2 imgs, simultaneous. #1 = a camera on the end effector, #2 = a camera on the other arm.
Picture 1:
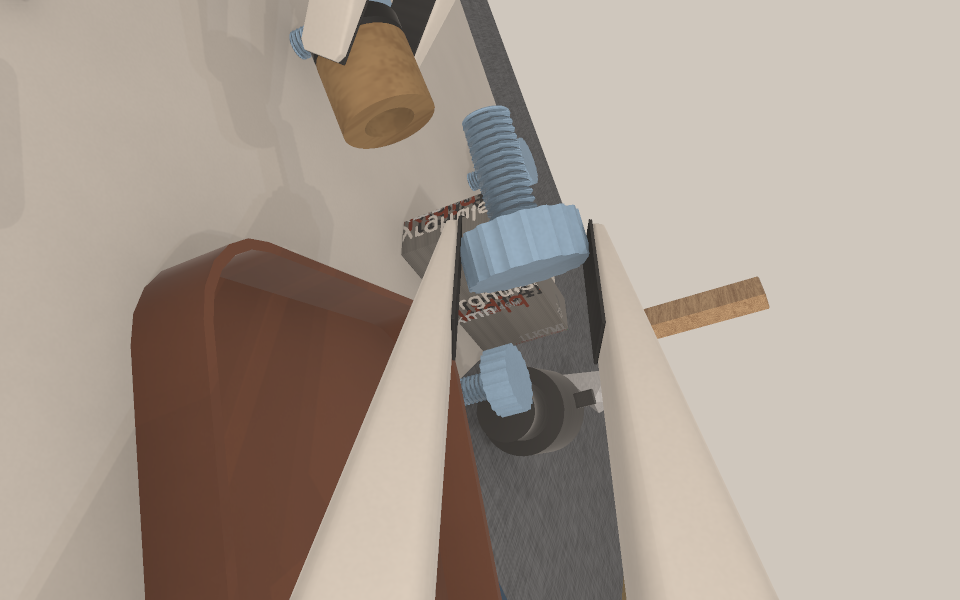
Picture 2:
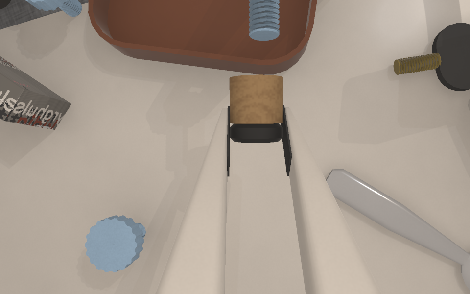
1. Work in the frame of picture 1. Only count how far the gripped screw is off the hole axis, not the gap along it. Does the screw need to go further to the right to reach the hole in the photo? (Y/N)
N

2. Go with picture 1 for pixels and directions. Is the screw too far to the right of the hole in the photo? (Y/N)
Y

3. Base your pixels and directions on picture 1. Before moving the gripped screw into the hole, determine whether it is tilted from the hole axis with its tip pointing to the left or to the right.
Right

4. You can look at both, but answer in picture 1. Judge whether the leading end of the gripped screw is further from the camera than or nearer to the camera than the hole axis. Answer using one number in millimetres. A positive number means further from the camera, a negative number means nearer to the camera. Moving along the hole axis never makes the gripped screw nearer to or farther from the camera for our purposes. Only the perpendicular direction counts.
-8.4

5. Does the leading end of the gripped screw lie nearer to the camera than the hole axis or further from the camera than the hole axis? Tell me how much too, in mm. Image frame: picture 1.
8.4 mm nearer
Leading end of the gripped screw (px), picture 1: (485, 116)
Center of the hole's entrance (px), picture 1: (389, 122)
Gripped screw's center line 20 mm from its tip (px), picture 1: (512, 212)
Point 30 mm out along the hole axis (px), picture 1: (441, 250)
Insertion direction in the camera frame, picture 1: [-0.37, -0.91, 0.19]
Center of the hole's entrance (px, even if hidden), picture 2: (256, 78)
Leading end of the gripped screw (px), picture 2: (264, 35)
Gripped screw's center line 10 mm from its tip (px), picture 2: (264, 5)
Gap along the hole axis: 11.1 mm
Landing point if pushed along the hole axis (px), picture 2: (264, 71)
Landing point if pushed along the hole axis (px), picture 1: (464, 68)

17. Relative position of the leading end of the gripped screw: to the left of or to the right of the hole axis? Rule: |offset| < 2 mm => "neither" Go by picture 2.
Right

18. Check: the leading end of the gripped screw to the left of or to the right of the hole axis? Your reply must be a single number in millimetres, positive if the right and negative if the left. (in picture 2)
+2.8

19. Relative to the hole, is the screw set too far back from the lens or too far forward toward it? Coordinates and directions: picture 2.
Too far forward toward the lens, 19.9 mm.
